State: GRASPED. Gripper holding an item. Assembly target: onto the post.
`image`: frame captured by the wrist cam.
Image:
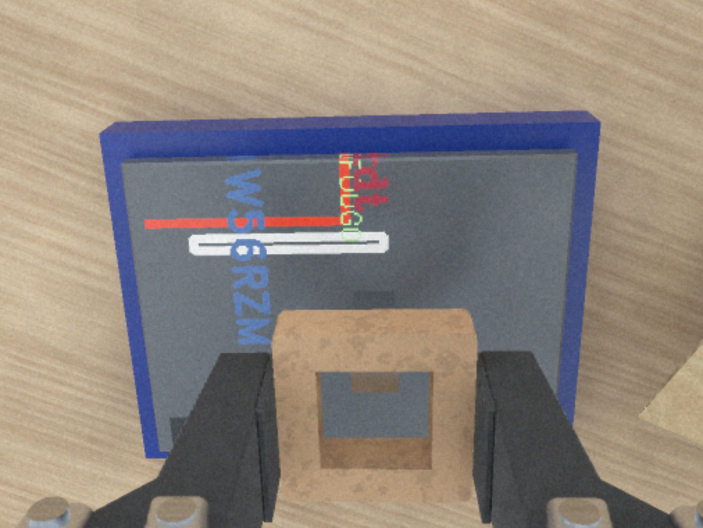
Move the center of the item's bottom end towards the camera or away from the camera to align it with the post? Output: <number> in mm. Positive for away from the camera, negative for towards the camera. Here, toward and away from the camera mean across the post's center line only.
0

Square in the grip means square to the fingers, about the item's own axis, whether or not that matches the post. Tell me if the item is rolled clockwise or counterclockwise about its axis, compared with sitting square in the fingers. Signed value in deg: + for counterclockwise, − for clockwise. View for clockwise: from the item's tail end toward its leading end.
0

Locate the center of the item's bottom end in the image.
[374, 392]

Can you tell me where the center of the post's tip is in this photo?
[374, 371]

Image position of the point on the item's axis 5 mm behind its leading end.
[374, 408]

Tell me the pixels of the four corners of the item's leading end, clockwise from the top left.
[277, 309], [471, 307], [465, 469], [287, 468]

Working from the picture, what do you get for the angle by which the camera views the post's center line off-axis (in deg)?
30°

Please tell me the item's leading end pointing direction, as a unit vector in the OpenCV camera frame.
[0.05, -0.37, 0.93]

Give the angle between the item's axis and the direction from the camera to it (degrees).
32°

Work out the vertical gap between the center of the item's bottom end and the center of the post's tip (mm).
7 mm

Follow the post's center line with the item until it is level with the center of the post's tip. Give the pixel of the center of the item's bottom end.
[374, 370]

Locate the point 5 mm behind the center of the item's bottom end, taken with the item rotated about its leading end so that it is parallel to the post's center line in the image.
[375, 408]

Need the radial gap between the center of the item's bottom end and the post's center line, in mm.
0 mm
